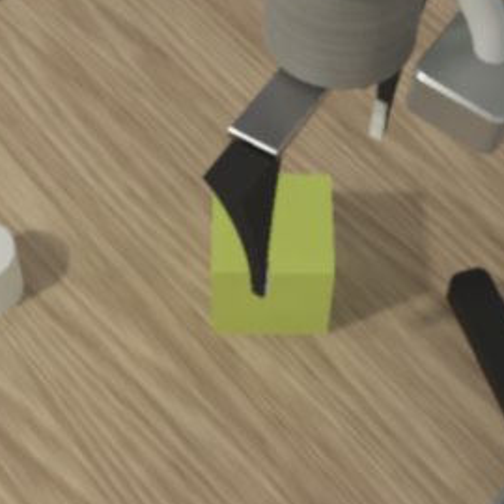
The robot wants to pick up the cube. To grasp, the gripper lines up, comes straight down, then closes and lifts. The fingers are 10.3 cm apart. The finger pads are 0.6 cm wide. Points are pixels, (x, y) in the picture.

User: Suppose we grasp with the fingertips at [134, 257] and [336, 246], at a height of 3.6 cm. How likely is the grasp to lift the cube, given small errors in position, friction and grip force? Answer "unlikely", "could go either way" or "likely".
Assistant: likely
